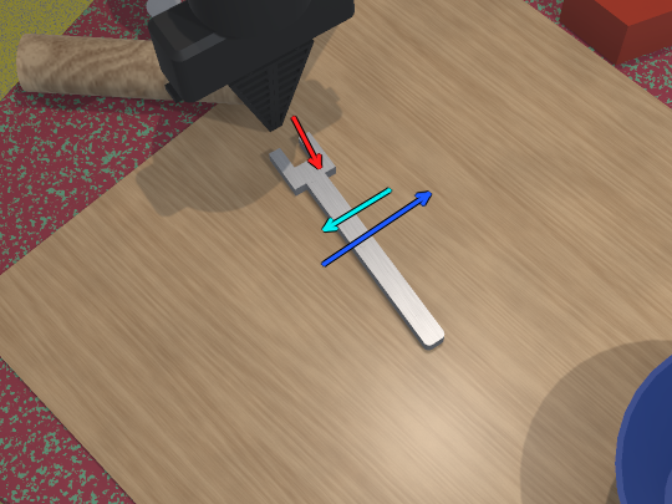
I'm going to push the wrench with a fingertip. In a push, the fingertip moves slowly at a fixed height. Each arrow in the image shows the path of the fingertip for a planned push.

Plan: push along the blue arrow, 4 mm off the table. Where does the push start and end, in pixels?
From (323, 264) to (428, 194)

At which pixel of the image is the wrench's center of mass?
(353, 231)

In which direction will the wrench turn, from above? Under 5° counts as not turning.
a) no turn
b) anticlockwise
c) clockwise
b
